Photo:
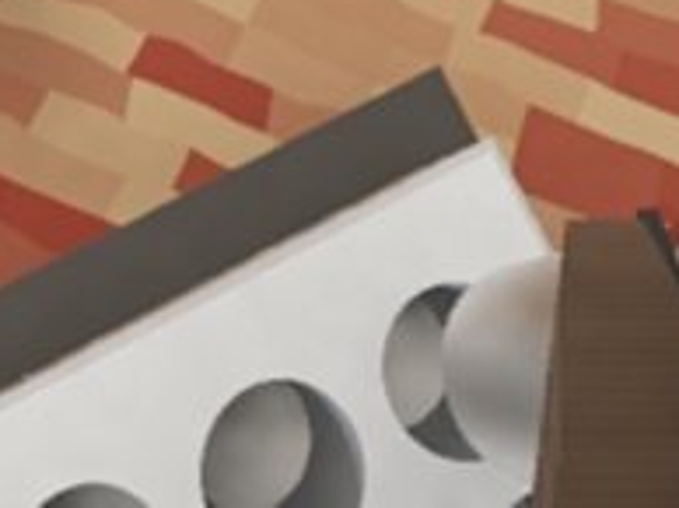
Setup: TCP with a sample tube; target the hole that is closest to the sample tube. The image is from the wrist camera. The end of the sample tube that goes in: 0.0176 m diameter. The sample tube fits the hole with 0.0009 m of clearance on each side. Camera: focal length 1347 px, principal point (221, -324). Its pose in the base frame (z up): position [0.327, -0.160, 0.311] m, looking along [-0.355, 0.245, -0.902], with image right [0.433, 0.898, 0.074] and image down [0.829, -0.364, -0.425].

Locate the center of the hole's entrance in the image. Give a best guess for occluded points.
(461, 369)
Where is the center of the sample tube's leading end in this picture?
(537, 369)
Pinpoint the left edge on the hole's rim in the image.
(381, 370)
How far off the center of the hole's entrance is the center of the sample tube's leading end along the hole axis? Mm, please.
Hard to tell when looking along the axis: about 41 to 60 mm. A side view would help.
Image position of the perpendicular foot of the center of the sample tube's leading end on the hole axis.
(580, 389)
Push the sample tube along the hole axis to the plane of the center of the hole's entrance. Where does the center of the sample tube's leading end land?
(429, 354)
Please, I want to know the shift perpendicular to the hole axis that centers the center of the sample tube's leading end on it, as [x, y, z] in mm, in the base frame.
[3.1, 2.7, 0.0]
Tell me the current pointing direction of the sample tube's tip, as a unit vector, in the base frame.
[0.05, 0.06, -1.00]
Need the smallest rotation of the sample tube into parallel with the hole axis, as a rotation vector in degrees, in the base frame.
[-3, 3, 0]
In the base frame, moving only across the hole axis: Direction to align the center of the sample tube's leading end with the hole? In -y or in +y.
+y
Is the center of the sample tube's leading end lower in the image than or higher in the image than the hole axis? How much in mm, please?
Higher, 2 mm
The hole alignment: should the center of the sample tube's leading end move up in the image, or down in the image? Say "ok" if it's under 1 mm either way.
Down
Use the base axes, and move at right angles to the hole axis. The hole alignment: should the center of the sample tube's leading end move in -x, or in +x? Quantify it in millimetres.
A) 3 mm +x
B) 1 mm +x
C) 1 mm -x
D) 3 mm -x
A
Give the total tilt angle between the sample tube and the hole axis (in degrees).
4°
